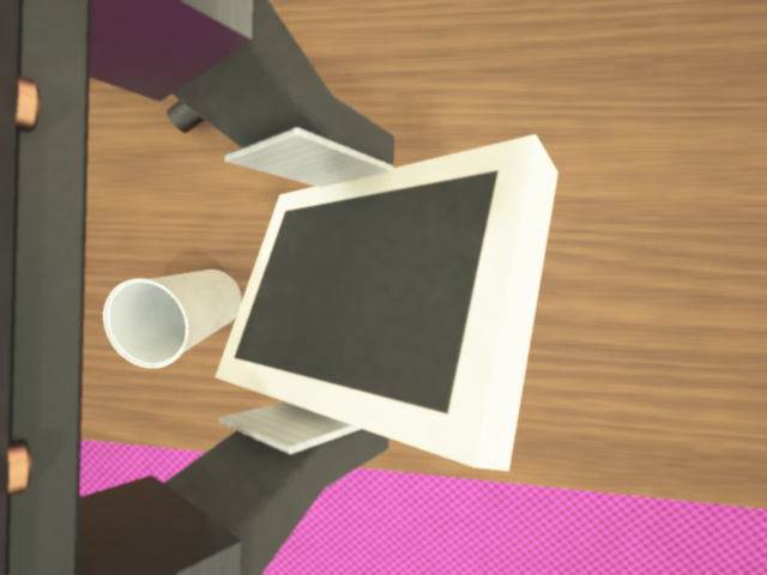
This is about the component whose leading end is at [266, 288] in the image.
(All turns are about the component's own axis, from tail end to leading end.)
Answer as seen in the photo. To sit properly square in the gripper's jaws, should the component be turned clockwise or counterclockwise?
counterclockwise
